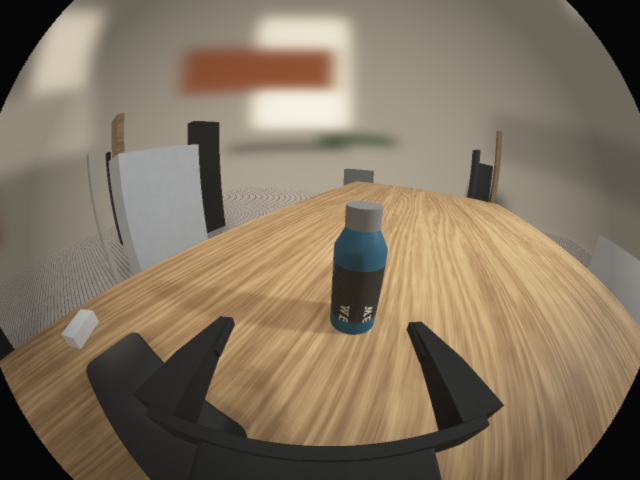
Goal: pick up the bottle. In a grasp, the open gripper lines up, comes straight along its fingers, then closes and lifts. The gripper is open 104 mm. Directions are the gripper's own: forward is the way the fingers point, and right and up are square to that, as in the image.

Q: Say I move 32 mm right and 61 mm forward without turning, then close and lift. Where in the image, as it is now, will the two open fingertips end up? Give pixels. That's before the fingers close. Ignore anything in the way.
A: (298, 272) and (419, 273)

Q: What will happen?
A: It's held firmly, and lifts cleanly.

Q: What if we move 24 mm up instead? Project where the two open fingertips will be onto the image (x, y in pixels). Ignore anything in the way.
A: (225, 288) and (418, 293)

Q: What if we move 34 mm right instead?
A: (288, 326) and (452, 320)

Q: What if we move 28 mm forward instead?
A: (247, 294) and (395, 297)

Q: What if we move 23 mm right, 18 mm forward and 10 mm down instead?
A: (277, 316) and (425, 315)

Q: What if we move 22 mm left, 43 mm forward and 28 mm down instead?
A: (234, 308) and (358, 314)

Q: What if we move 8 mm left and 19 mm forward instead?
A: (232, 300) and (387, 306)

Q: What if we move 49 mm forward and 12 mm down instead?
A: (257, 290) and (385, 293)
